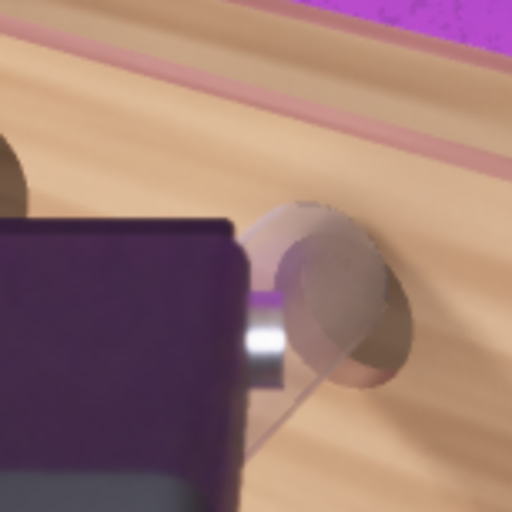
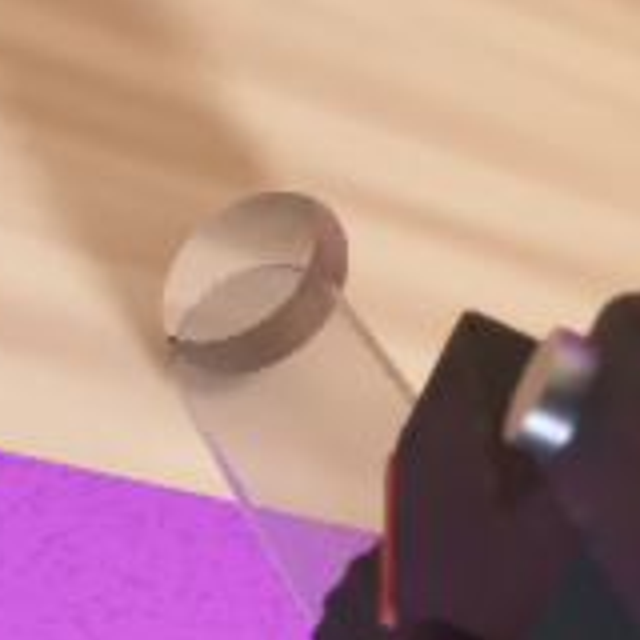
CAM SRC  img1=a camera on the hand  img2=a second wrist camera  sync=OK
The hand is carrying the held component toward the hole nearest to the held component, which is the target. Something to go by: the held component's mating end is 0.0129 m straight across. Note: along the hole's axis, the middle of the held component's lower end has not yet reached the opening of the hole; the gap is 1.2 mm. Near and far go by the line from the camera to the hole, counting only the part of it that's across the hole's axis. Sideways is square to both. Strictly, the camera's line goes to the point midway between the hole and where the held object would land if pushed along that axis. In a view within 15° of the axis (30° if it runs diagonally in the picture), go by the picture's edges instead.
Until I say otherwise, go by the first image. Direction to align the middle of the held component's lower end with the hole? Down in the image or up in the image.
down
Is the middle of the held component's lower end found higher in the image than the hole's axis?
yes
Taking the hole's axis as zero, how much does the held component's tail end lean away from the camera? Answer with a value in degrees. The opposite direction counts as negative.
-8
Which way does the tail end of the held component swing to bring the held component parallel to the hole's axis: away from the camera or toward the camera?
away
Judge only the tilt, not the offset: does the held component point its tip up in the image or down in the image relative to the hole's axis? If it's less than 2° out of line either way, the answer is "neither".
up
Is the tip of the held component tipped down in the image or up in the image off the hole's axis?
up
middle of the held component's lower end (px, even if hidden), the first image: (318, 271)
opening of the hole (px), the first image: (341, 311)
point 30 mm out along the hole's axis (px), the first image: (117, 450)
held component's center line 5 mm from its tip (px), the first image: (295, 293)
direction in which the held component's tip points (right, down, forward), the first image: [0.48, -0.28, 0.83]
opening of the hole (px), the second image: (257, 284)
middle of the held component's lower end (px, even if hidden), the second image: (259, 345)
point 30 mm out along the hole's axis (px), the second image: (497, 539)
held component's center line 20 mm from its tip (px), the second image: (362, 500)
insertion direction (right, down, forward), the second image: [-0.50, -0.54, 0.67]
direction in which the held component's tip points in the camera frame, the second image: [-0.36, -0.51, 0.78]
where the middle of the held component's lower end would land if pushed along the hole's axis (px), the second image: (251, 336)
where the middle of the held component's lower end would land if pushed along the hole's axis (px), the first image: (327, 266)
